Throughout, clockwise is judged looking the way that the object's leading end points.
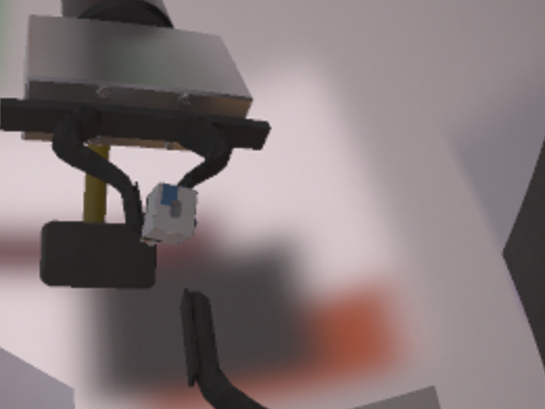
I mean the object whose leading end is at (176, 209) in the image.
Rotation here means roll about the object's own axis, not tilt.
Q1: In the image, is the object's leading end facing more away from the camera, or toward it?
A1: Toward
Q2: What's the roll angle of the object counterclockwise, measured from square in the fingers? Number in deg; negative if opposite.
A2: +8
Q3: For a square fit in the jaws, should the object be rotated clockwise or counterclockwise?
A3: Clockwise
